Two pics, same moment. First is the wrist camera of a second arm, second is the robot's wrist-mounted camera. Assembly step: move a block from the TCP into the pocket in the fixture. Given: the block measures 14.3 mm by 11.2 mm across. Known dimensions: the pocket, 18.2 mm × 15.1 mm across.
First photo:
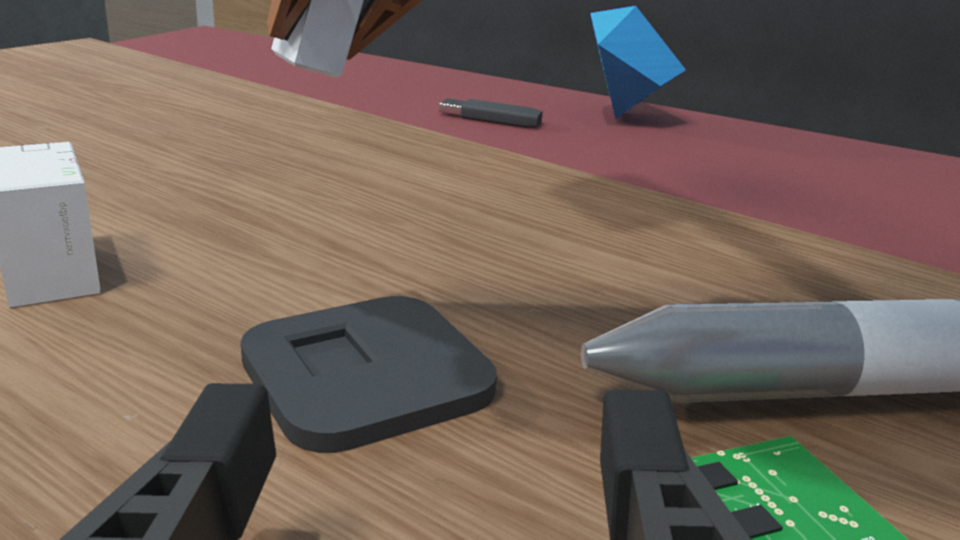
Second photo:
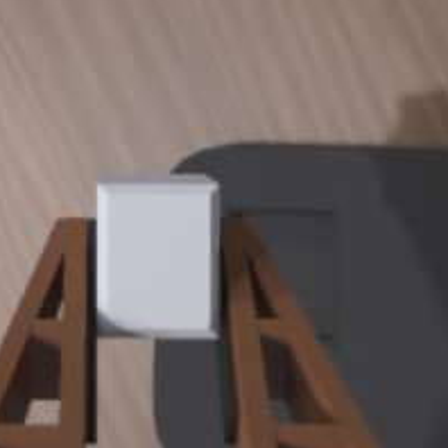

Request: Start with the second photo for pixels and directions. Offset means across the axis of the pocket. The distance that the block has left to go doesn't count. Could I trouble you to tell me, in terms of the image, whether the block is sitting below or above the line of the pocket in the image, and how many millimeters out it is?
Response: Above, 11.4 mm
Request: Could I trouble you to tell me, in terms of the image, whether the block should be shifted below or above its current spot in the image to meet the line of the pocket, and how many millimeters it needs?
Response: Below, 11.4 mm
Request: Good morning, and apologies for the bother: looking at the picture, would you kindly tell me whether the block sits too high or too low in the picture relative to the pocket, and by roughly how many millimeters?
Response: Too high, by 11.4 mm
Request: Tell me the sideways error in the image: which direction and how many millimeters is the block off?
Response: Left, 0.6 mm
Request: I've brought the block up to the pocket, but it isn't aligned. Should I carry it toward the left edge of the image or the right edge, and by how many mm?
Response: The right edge, 0.6 mm
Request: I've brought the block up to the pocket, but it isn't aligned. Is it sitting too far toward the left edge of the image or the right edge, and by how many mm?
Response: The left edge, 0.6 mm
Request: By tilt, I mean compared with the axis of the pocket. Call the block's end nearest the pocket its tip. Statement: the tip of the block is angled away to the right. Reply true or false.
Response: false
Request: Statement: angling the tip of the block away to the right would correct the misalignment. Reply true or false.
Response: true
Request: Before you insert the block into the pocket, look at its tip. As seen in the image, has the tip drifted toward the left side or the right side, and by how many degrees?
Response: The left side, 18 degrees
